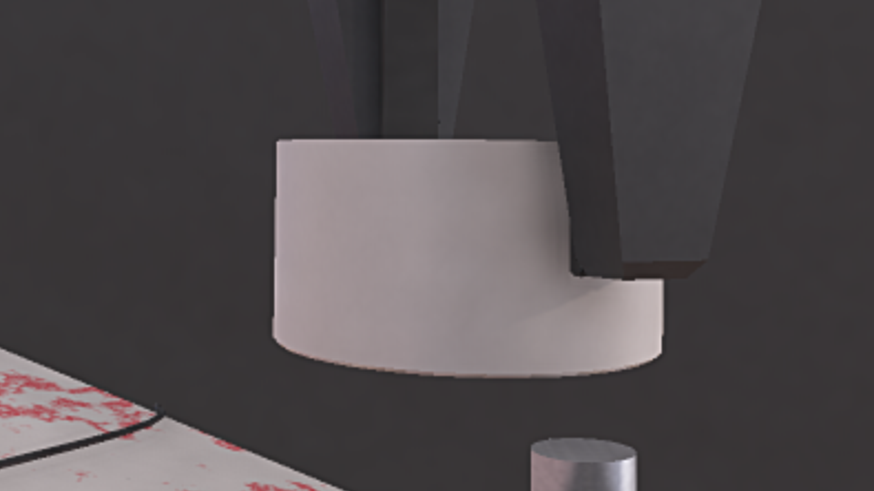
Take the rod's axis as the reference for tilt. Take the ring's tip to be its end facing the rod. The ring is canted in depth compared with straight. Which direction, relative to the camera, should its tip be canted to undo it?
Toward the camera
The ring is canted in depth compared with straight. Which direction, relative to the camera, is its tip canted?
Away from the camera
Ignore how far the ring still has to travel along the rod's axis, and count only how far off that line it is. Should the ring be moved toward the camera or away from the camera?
toward the camera
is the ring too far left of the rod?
yes
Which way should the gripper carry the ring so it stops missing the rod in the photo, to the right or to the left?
It should carry it to the right.
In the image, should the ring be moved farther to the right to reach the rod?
Yes
